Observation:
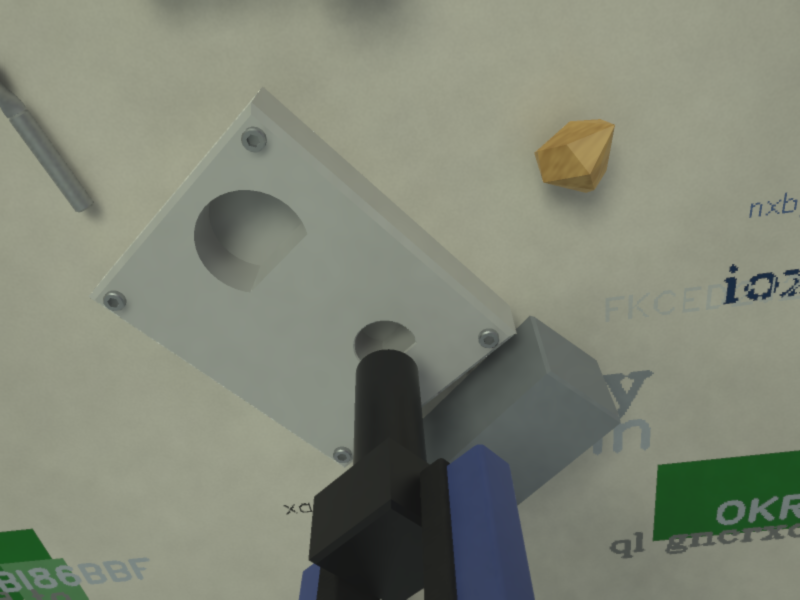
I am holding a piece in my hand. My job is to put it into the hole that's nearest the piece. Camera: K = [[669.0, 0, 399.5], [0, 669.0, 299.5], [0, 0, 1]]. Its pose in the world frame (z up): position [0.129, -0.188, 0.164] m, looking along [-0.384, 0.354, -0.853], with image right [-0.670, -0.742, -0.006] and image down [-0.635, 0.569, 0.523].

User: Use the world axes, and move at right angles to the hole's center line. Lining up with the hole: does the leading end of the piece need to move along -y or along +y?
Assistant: -y

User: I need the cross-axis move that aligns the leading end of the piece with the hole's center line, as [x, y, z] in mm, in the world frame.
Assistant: [1.8, -0.7, 0.0]

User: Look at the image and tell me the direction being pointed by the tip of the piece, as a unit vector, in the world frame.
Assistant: [0.05, 0.02, -1.00]

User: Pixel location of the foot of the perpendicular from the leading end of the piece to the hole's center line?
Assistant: [384, 368]

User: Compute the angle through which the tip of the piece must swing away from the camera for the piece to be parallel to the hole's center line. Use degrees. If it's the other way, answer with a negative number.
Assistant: 1.3

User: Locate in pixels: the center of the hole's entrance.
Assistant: [385, 347]

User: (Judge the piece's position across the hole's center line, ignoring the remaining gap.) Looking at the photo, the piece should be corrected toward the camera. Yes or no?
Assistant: Yes

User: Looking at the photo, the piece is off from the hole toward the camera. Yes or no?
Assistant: No

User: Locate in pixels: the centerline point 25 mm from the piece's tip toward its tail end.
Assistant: [389, 443]

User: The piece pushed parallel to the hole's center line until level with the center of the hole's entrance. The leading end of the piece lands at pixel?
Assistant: [388, 352]

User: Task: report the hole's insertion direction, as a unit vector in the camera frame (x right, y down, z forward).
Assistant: [0.01, -0.52, 0.85]

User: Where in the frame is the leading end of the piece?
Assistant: [387, 374]

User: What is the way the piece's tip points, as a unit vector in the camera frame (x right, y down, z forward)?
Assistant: [-0.04, -0.54, 0.84]

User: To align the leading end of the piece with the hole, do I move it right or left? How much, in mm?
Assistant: 0.8 mm left

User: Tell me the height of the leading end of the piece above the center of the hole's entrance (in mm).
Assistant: 9.6

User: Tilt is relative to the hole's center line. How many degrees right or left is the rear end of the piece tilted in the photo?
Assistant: 2.6° right.

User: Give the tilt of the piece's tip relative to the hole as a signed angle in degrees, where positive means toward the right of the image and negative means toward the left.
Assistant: -2.6°

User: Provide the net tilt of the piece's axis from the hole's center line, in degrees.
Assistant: 2.9
